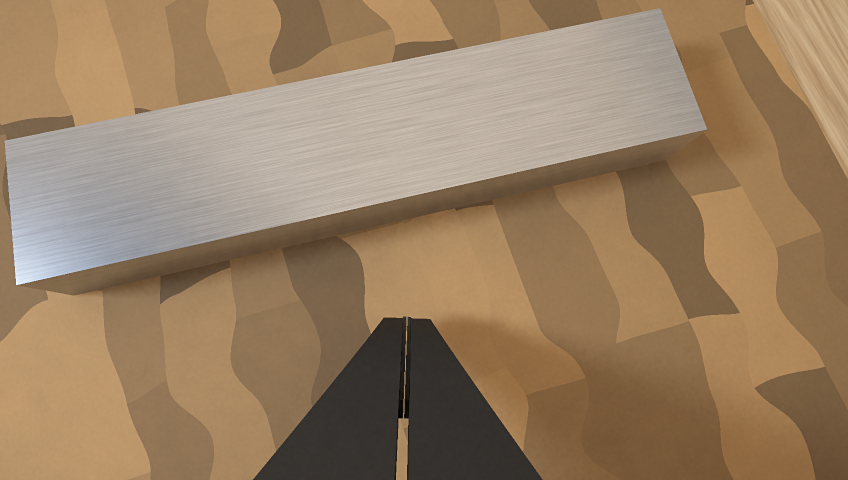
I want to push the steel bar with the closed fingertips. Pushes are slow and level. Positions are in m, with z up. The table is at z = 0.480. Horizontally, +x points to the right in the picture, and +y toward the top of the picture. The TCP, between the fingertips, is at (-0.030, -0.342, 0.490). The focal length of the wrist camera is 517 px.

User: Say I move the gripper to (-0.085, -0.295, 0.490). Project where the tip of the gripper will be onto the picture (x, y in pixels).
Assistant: (193, 138)

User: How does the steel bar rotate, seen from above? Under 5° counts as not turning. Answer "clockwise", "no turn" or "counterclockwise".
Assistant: clockwise

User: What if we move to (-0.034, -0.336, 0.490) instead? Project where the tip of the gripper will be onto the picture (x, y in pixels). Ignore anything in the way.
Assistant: (390, 301)

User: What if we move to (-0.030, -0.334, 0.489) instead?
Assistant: (407, 294)
